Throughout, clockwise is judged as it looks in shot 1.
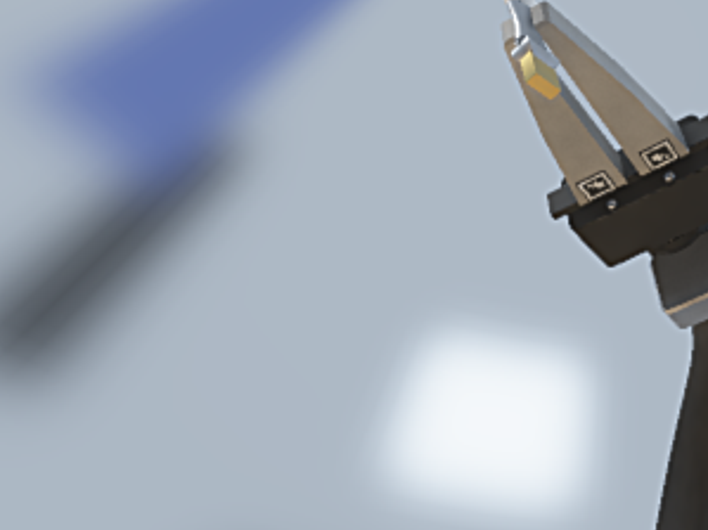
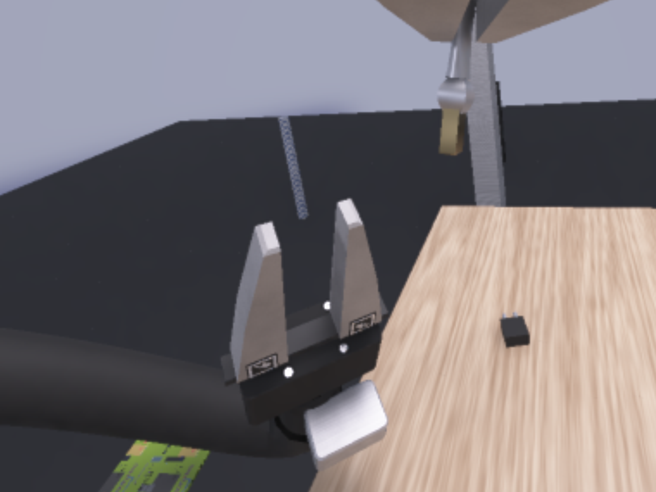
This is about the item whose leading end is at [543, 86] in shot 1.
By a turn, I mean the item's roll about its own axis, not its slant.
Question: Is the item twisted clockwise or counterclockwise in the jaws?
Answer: Counterclockwise

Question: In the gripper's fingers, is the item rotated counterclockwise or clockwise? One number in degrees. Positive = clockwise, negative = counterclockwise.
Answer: -15.9
